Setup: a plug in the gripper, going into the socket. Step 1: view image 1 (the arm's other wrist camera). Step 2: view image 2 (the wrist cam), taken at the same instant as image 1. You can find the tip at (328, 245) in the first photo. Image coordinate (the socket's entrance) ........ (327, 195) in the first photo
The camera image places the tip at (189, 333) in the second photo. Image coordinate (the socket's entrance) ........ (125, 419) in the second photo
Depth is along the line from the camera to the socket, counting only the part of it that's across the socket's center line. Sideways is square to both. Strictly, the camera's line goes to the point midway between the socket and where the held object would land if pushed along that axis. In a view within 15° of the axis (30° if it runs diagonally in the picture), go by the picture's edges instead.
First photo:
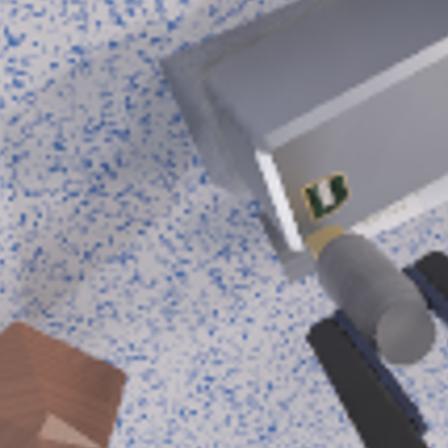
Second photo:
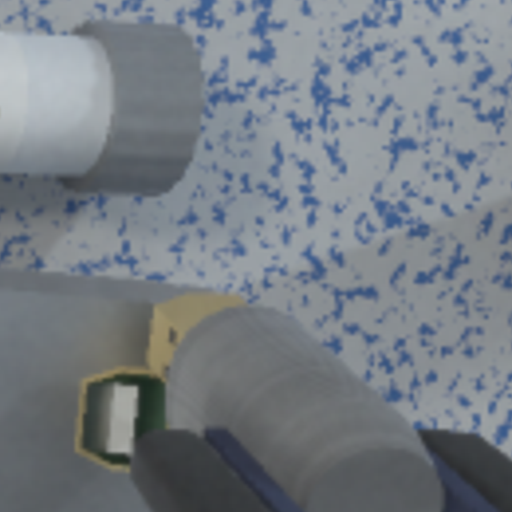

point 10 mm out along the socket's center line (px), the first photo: (352, 226)
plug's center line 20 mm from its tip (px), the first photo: (363, 284)
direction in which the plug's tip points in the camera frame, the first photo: [0.00, -0.38, 0.92]
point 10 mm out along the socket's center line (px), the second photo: (162, 422)
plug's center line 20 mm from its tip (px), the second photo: (269, 415)
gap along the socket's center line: 4 mm
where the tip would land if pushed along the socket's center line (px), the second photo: (175, 333)
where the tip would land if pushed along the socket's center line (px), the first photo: (320, 234)
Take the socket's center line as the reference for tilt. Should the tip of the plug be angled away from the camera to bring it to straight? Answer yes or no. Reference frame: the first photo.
no
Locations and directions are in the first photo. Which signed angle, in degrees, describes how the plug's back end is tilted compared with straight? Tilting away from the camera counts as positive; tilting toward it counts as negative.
-21°
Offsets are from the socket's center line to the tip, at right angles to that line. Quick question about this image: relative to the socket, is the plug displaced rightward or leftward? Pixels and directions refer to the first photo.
It's displaced leftward.
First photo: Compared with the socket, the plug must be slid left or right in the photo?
Right
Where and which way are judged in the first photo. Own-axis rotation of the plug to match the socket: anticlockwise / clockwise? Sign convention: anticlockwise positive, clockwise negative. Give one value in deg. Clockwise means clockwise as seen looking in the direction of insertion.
-5
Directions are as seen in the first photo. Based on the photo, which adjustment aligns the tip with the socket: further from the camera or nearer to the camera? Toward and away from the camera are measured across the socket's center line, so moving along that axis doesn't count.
nearer
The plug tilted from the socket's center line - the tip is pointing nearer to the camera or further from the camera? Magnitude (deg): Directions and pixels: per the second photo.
1° nearer
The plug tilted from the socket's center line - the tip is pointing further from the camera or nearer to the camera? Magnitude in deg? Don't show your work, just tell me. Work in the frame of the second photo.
1° nearer
